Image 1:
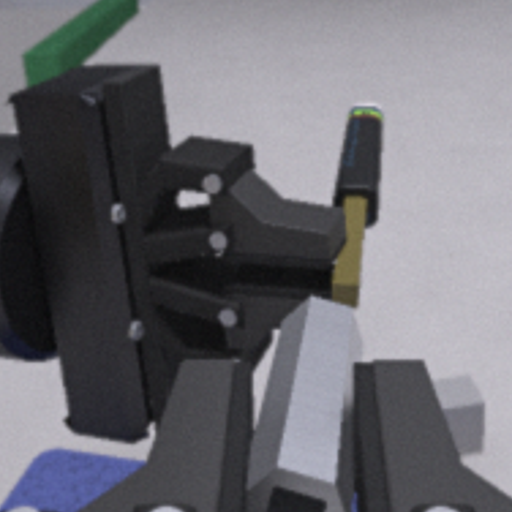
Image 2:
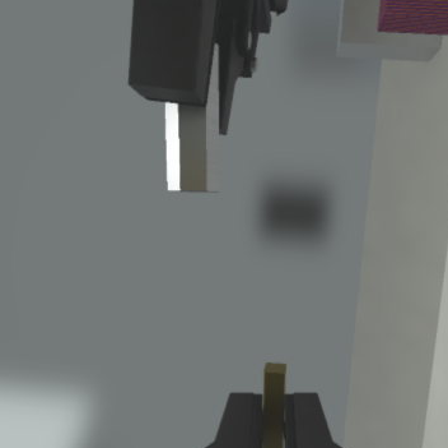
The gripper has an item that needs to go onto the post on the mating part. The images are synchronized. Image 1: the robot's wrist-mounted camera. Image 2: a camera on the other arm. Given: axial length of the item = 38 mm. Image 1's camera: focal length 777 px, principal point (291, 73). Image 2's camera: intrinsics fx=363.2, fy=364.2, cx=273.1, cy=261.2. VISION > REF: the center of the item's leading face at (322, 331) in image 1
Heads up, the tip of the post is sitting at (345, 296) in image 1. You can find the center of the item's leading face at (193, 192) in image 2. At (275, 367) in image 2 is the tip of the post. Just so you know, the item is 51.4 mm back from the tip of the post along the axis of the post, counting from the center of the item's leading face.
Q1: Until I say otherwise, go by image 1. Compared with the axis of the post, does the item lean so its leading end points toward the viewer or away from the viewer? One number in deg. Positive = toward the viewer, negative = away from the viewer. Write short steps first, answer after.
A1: If it were straight, the item would be seen about 34° from end-on
It's seen about 34° from end-on
Its tail end leans 34 - 34 = 0°
So: 0
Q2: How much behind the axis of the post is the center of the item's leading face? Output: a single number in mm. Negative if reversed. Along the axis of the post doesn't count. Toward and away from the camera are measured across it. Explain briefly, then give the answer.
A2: Image 1: leading end at (322, 331), post at (345, 296)
Image 2: leading end at (193, 192), post at (275, 367)
Let g be the gap along the axis, d the offset away from image 1's camera, and s the offset to the right in image 1
s ≈ -3.4 mm
In image 1 it looks 6.2 mm out along the axis: 0.51 g + 0.86 d + 0.01 s = 6.2
In image 2 it looks 46.5 mm out along the axis: 0.9 g - 0.08 d + 0.44 s = 46.5
Solving: g = 51.3 mm, d = -23.2 mm
So: -23.2
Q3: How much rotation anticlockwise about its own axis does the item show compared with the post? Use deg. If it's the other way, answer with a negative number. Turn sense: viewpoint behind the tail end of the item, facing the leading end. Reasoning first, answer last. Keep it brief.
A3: Across its leading end, its midline runs from (284, 321) to (361, 342)
Matched to the post, that would run from (283, 329) to (362, 334)
So it's rolled about 13° clockwise
So: -13
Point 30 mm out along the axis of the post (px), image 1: (336, 375)
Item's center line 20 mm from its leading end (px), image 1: (310, 412)
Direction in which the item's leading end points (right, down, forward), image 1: [0.13, -0.25, 0.96]
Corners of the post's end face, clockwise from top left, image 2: (265, 362), (286, 363), (285, 373), (263, 372)
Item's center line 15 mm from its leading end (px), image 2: (192, 135)
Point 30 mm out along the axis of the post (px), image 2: (277, 269)
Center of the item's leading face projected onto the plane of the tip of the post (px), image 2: (197, 364)
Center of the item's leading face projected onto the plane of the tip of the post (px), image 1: (342, 203)
